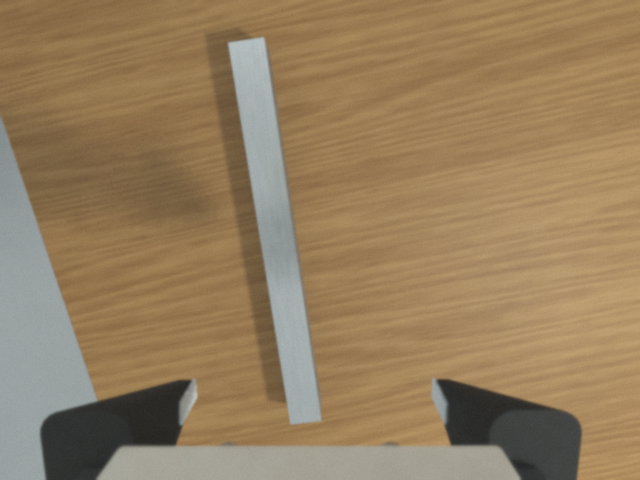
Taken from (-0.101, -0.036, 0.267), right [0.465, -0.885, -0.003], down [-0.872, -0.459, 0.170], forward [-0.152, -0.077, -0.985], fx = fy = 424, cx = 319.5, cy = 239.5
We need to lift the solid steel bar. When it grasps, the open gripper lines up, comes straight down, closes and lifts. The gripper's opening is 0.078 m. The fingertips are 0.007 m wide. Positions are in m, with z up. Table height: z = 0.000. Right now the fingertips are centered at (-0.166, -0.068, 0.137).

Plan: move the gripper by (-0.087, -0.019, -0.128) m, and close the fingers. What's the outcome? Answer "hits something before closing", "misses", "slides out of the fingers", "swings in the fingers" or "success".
swings in the fingers

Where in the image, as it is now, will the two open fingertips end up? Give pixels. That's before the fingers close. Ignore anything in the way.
(223, 408) and (341, 408)

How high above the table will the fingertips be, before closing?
0.009 m
